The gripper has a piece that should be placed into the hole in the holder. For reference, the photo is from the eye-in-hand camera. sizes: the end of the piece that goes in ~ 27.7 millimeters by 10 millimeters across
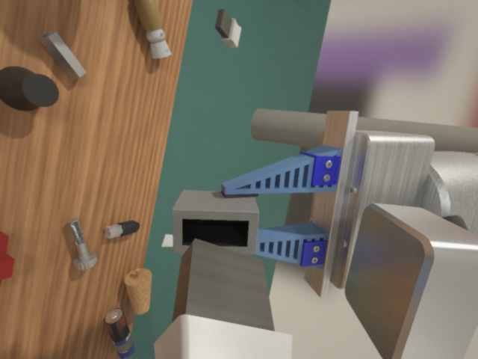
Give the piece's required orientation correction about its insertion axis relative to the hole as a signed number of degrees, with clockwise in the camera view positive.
-26°

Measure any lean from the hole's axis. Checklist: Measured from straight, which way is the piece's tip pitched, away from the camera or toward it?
The tip is pitched 22° toward the camera.

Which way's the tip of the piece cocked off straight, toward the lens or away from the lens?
Toward

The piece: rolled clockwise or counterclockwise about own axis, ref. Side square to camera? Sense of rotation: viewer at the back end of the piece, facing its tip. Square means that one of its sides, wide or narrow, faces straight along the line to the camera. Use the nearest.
clockwise

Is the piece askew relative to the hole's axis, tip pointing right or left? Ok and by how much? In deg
3 degrees left

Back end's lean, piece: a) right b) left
a

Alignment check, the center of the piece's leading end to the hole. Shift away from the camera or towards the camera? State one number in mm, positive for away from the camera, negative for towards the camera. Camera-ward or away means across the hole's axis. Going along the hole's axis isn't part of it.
5.9

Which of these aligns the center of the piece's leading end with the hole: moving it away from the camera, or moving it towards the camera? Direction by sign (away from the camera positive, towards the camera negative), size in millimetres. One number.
5.9

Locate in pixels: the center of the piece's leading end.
(223, 256)

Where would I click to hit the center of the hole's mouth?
(215, 233)

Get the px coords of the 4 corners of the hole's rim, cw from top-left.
(182, 218), (249, 220), (247, 246), (182, 245)

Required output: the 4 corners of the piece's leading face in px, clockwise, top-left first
(195, 238), (261, 259), (247, 272), (183, 254)

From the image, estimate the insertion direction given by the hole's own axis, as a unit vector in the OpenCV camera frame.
[-0.05, -0.25, 0.97]

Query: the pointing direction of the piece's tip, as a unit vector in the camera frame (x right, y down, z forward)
[-0.06, -0.60, 0.80]

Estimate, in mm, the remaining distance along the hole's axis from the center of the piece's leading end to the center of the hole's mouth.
29.5 mm

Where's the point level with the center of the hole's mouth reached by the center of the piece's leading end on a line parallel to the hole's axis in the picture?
(224, 222)
